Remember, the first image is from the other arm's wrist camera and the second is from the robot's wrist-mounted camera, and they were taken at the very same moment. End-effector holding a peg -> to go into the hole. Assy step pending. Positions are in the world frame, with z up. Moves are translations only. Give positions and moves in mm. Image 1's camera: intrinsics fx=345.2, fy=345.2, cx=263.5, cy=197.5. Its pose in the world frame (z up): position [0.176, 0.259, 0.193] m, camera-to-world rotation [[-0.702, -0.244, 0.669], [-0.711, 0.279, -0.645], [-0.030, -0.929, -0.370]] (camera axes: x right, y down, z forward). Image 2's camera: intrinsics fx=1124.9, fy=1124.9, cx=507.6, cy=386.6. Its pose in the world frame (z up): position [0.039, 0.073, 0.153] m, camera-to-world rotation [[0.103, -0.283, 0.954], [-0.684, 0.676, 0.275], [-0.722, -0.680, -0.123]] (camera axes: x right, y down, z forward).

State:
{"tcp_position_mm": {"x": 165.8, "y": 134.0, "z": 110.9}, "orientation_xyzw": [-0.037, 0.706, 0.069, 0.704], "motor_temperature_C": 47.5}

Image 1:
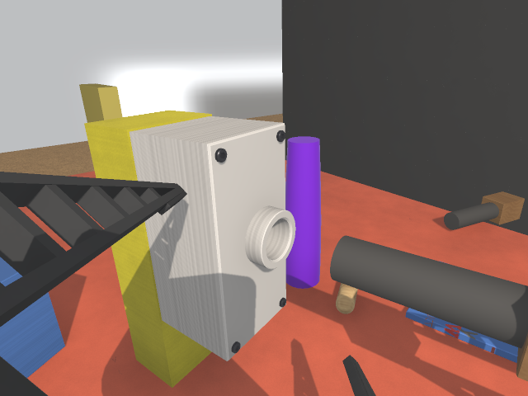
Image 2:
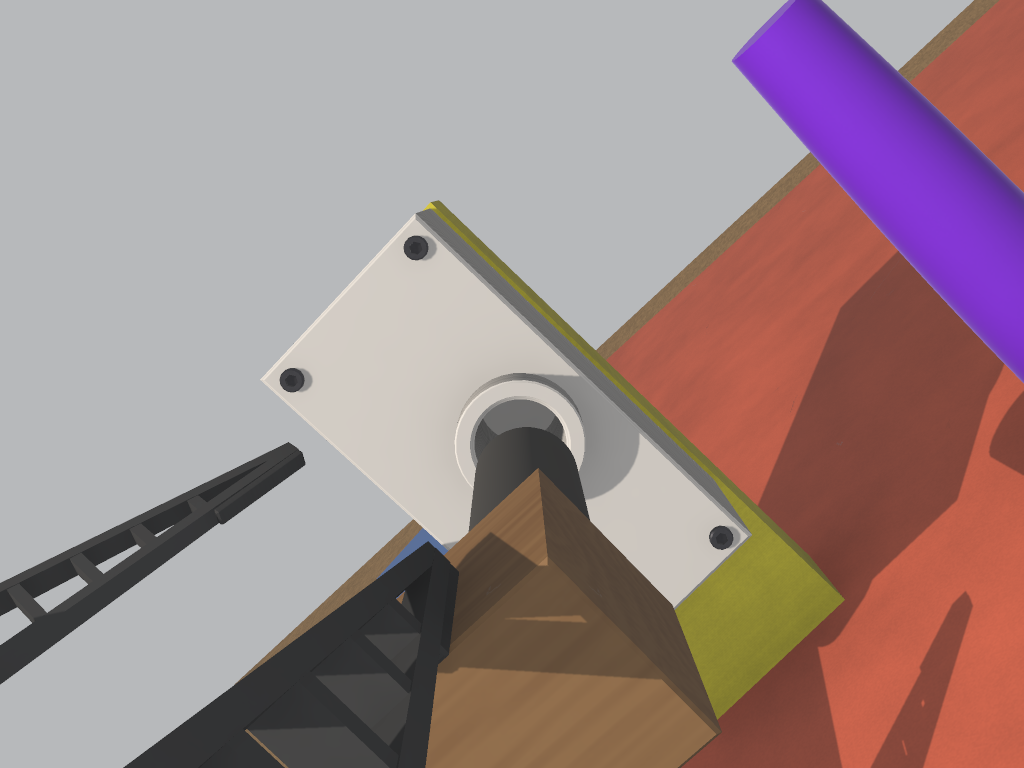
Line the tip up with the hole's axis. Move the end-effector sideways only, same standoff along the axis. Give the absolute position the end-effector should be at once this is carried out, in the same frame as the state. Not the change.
{"x": 165.6, "y": 135.3, "z": 110.9}
